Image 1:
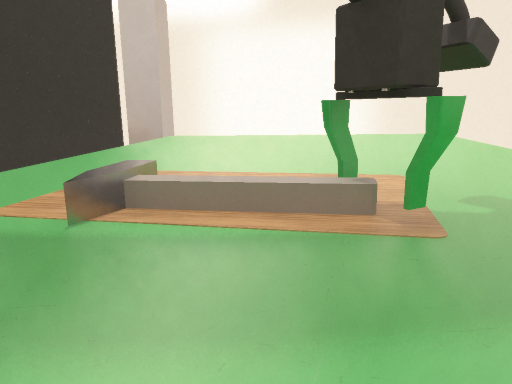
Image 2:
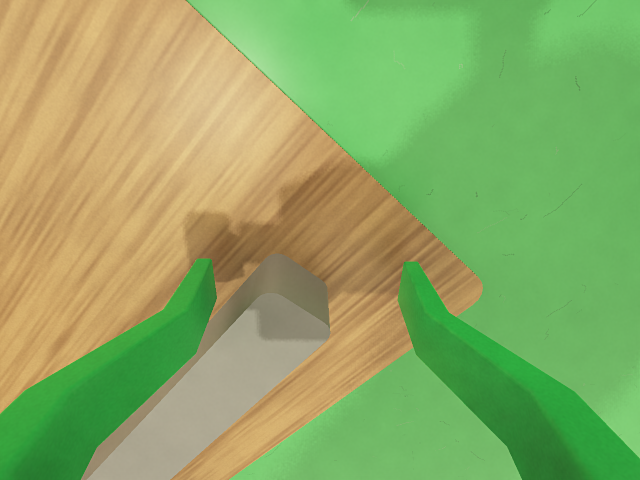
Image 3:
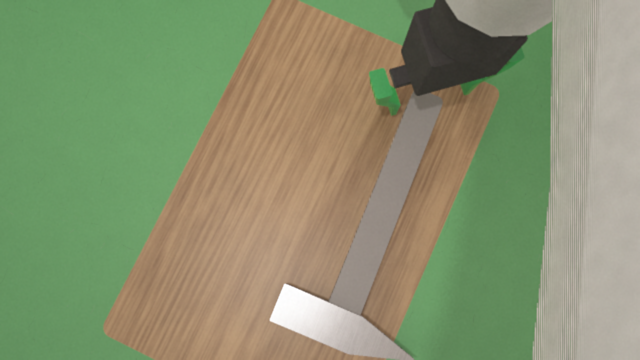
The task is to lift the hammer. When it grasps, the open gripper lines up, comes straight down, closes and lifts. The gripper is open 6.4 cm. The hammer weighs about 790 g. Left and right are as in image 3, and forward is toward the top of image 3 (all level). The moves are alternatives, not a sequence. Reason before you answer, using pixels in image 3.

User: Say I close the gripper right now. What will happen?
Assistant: Open fingertips: (393, 105) and (461, 87)
Their height above the table: 1.0 cm
Way in: clear.
The fingers overlap it by 1.4 cm from their tips.
They meet a corner or a slope.
That's too steep for friction to hold.
Answer: It slips out as the fingers close.

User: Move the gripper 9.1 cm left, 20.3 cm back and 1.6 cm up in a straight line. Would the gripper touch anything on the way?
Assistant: Path of the gripper's tip: (427, 96) to (328, 329)
Height above the table: 1.0 cm to 2.6 cm
After 17.4 cm, a finger hits the hammer at (311, 296).
Answer: Yes.
